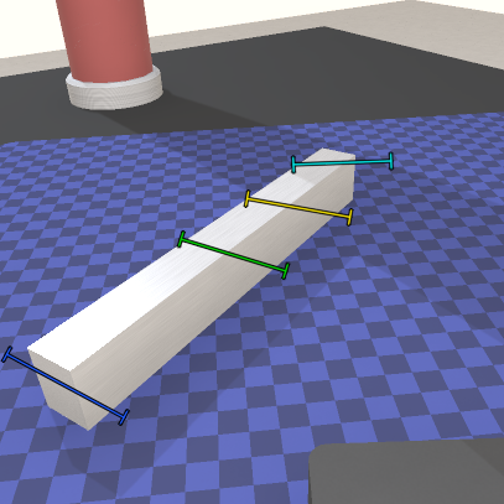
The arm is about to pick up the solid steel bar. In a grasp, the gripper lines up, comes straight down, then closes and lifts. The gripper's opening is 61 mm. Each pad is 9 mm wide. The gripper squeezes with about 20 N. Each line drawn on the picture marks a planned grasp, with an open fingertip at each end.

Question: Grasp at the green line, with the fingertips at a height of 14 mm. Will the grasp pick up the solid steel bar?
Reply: Yes.
